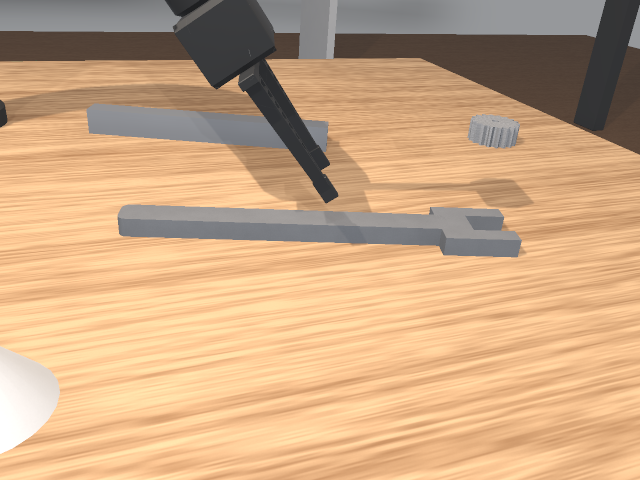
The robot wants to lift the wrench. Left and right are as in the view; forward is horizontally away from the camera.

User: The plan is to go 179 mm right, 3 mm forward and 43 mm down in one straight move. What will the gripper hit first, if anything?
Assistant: The wrench
